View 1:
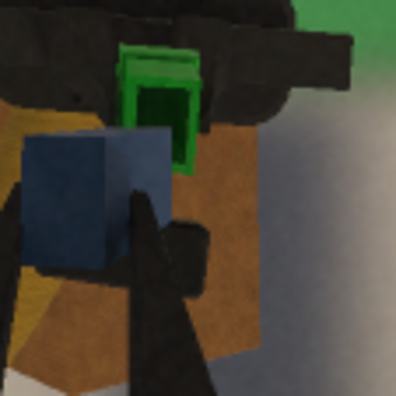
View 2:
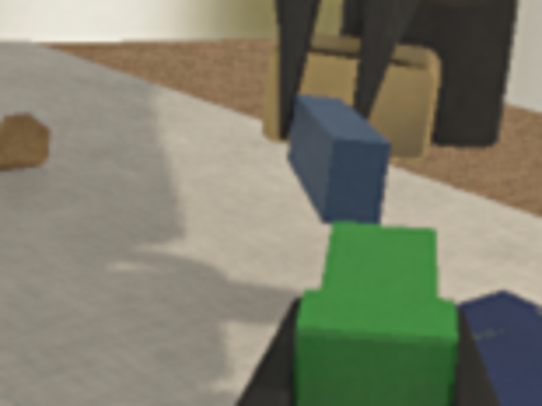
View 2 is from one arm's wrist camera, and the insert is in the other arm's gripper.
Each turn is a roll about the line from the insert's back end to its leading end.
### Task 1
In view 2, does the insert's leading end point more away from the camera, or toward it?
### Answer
toward
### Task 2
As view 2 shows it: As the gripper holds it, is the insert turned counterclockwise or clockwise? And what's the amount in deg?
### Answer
4° clockwise
